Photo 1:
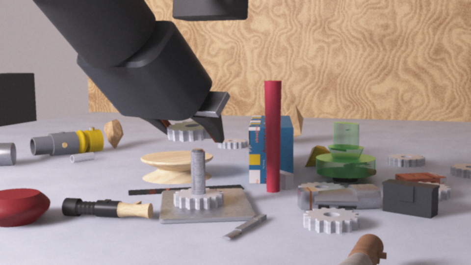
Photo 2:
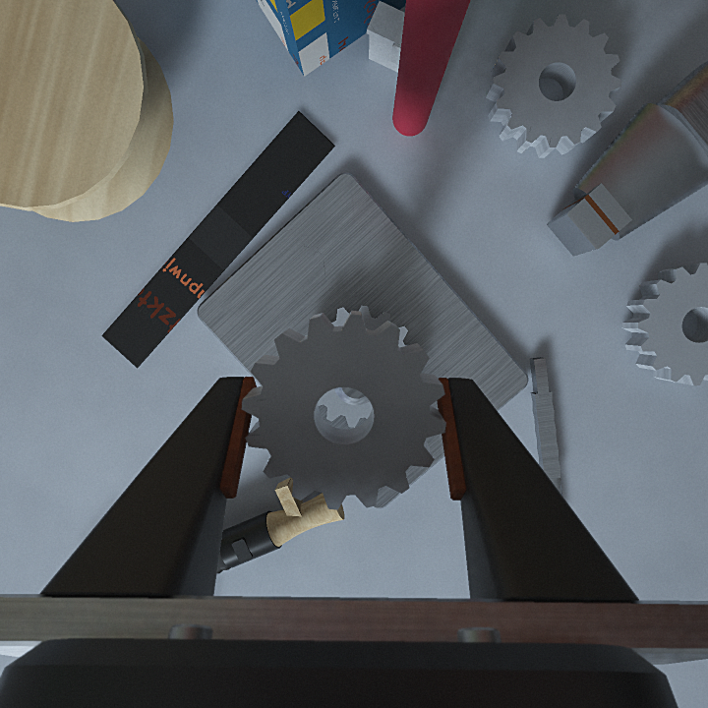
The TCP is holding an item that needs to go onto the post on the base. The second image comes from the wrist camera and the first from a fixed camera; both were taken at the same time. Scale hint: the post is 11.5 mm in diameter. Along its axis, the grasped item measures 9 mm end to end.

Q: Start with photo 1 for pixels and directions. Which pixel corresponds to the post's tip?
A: [197, 149]

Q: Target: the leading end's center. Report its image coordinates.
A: [193, 135]

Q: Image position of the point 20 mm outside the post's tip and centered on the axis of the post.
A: [197, 124]

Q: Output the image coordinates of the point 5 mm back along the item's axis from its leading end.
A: [192, 129]

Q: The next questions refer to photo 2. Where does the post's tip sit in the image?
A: [356, 383]

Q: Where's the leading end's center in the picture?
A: [345, 403]

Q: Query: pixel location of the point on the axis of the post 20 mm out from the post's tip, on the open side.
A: [354, 398]

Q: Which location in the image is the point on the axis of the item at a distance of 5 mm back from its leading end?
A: [344, 410]

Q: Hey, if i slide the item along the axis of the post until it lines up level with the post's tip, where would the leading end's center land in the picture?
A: [347, 394]

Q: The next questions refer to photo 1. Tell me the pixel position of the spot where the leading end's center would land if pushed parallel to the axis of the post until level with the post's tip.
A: [193, 149]

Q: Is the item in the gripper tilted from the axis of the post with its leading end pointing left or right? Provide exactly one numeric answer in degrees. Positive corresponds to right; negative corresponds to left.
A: 3

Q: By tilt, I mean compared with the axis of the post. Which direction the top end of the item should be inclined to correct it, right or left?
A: It should be inclined to the right.

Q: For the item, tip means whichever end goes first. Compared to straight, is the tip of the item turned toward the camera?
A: No

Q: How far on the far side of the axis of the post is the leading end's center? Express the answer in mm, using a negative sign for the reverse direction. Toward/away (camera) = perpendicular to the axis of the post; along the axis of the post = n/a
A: -0.6

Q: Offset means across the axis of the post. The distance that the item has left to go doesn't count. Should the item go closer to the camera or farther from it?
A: Farther

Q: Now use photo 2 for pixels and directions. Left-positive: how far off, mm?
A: 2.3 mm

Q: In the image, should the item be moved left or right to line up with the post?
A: Right

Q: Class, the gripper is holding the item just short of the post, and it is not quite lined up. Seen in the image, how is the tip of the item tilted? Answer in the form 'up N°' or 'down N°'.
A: up 6°

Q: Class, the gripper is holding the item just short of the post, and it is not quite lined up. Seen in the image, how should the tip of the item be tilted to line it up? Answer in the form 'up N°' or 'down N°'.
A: down 6°
